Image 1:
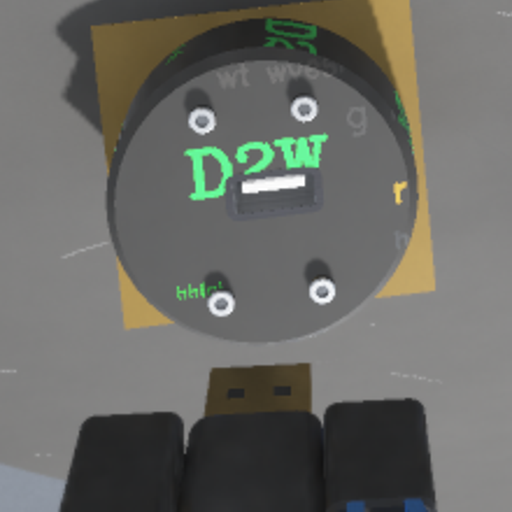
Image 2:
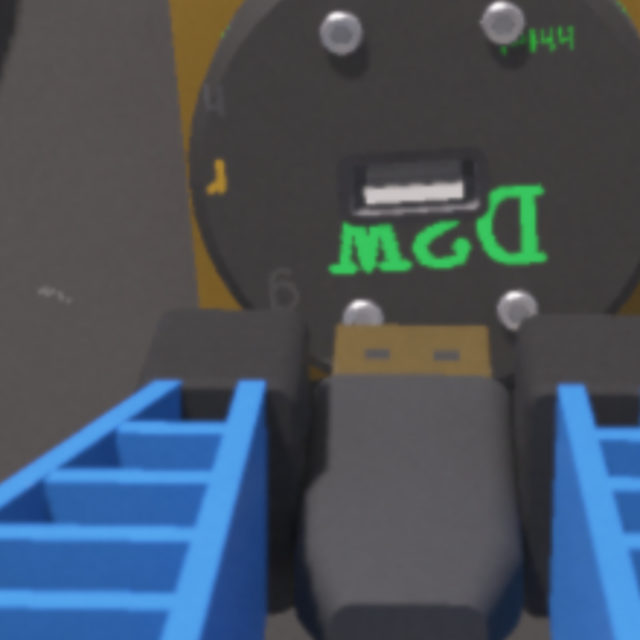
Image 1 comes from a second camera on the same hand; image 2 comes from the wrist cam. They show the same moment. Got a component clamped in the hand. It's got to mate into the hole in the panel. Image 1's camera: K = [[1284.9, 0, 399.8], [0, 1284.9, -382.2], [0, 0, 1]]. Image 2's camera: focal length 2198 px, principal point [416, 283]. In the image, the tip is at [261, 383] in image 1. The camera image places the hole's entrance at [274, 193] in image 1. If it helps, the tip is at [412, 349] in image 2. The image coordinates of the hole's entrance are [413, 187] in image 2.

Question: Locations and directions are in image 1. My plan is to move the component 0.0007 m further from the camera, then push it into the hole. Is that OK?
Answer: No. Tilt the component's rear end 5° further from the camera, pivoting on its tip. Turn it 4° anticlockwise, as seen from its rear end. Then make that move, and guide it straight in.
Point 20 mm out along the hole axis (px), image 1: [269, 269]
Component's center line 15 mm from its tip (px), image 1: [255, 464]
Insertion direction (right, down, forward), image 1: [-0.07, -0.08, 0.99]
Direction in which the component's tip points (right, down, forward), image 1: [-0.06, 0.02, 1.00]
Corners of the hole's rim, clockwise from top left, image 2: [347, 166], [476, 158], [479, 208], [351, 216]
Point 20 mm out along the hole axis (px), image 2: [412, 248]
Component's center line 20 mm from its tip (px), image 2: [410, 470]
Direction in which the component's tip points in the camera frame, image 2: [0.00, -0.40, 0.92]
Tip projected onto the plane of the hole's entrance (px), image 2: [414, 194]
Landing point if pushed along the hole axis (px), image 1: [273, 189]
